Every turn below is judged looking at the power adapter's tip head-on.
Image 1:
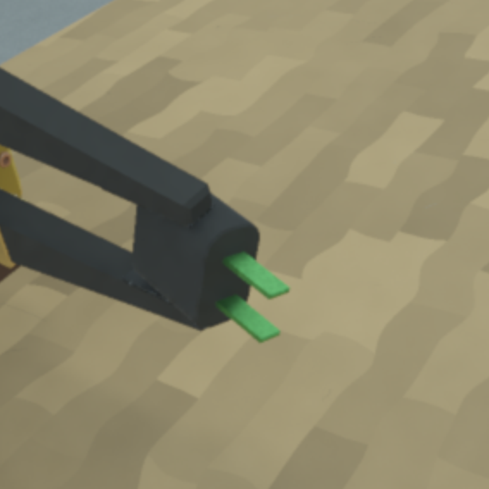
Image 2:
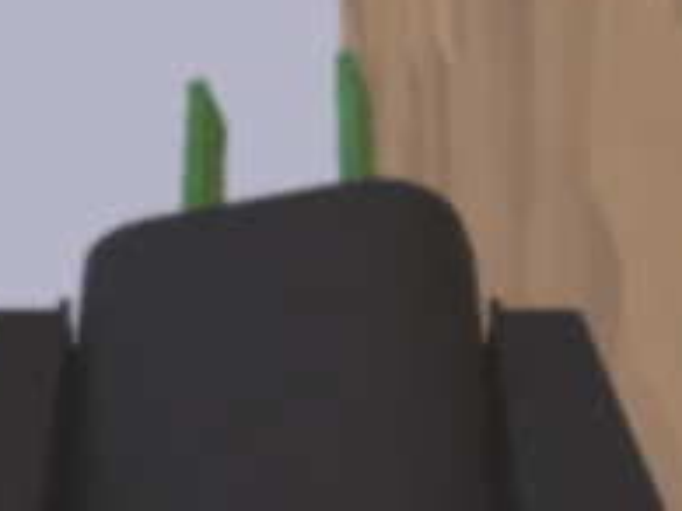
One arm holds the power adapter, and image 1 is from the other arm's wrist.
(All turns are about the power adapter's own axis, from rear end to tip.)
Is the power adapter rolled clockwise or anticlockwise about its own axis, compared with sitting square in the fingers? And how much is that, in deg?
16 deg clockwise

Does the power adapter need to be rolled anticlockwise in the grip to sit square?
yes
